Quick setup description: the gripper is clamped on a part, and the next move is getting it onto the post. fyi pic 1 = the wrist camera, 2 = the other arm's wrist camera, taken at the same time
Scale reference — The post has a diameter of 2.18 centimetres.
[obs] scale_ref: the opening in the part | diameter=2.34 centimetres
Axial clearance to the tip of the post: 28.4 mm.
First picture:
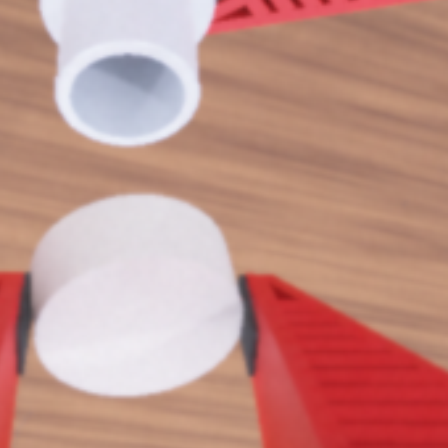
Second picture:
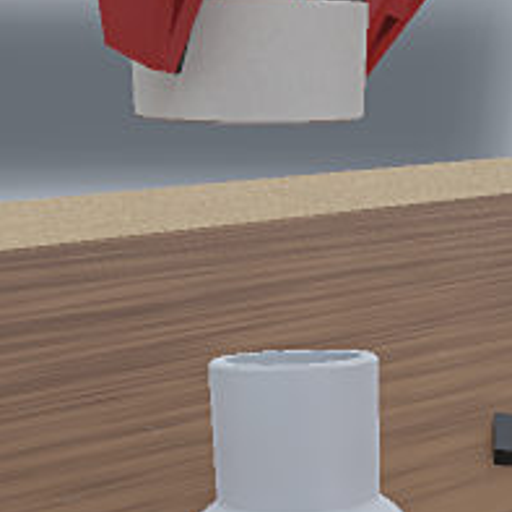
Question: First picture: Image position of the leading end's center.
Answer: (128, 267)

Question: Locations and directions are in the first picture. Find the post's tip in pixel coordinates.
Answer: (127, 97)

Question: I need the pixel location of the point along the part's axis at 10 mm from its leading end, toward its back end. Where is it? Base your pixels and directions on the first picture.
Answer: (138, 321)

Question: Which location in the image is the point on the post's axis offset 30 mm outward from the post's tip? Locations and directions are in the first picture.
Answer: (127, 255)

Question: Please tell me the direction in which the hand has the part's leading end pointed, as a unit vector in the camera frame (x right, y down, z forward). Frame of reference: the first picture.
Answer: [-0.13, -0.71, 0.69]

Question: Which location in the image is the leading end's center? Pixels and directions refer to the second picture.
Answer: (249, 115)

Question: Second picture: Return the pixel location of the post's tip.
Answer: (293, 357)

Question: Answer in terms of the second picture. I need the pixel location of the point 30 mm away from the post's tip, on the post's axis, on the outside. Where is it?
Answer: (283, 96)

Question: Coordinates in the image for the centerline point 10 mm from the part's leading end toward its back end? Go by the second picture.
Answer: (248, 19)

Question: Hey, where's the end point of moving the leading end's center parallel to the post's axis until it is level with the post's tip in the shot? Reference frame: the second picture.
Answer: (260, 356)

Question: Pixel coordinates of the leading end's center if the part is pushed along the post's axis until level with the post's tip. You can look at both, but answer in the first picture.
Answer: (128, 120)

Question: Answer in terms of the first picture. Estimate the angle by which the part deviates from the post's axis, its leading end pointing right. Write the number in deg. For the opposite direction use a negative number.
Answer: -7

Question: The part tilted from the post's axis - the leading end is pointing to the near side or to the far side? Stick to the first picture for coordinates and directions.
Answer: Far side

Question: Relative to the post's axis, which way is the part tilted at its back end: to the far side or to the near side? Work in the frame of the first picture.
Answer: Near side

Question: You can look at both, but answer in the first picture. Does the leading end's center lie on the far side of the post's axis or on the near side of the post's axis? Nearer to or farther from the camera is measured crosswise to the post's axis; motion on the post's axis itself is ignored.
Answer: Far side
